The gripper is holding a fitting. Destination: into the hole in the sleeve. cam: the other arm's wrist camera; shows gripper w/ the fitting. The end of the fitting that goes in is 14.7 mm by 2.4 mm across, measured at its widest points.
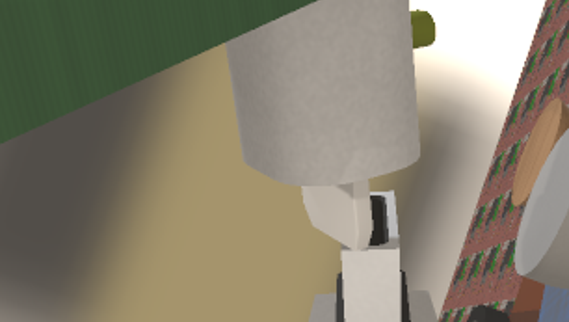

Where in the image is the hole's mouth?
(369, 218)
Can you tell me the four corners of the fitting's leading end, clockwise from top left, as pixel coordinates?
(311, 225), (324, 221), (368, 247), (355, 251)
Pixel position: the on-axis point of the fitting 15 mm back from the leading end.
(326, 121)
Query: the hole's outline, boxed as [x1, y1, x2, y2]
[355, 196, 385, 243]
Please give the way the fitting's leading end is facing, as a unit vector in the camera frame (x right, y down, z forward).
[0.08, 0.91, 0.41]
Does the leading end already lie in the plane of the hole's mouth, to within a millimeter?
Yes
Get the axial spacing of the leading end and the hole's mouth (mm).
0.6
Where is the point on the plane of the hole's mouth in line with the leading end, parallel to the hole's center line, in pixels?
(339, 239)
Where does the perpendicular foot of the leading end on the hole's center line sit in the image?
(369, 215)
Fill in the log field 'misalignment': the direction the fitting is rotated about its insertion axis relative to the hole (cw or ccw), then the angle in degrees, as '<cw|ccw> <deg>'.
ccw 30
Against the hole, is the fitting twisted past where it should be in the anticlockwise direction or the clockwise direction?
anticlockwise
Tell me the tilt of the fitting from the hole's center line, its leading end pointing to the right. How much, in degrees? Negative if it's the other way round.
3
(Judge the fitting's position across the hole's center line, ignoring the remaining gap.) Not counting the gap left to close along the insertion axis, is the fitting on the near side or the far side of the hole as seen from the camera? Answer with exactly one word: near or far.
near
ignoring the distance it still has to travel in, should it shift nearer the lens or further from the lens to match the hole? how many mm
further from the lens, 6.5 mm
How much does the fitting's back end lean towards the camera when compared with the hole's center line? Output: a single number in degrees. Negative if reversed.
-2
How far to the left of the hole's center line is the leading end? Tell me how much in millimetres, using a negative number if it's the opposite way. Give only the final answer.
4.1
